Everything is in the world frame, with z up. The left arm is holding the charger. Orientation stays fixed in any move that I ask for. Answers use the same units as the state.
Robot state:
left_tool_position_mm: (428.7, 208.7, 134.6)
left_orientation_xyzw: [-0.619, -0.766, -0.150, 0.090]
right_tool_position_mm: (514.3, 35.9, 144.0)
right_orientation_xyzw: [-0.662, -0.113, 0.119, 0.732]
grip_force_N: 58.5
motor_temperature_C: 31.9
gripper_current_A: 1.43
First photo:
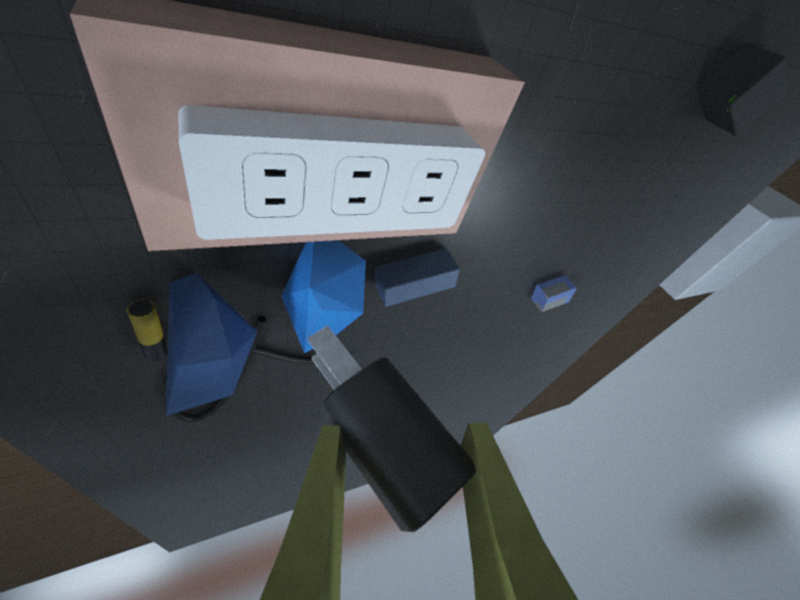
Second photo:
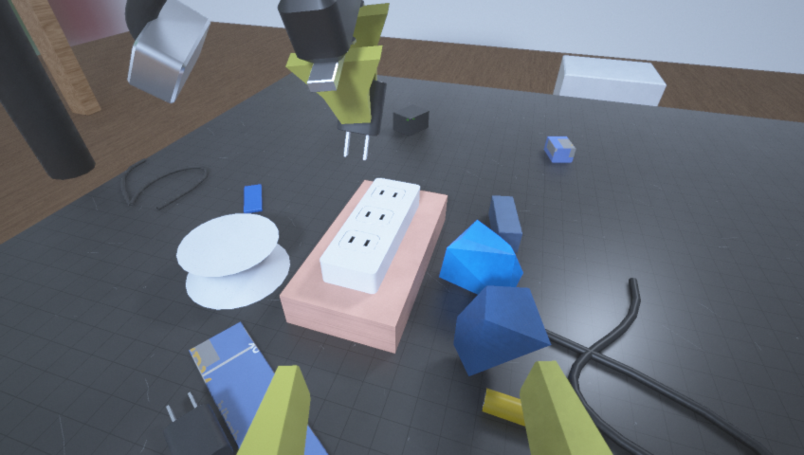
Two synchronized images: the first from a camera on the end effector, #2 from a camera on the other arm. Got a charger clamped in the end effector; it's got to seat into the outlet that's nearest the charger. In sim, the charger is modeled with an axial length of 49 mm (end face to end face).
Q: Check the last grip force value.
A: 58.5 N
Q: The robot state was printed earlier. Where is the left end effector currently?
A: (428.7, 208.7, 134.6)
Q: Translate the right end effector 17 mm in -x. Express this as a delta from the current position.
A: (-17.0, 0.0, 0.0)
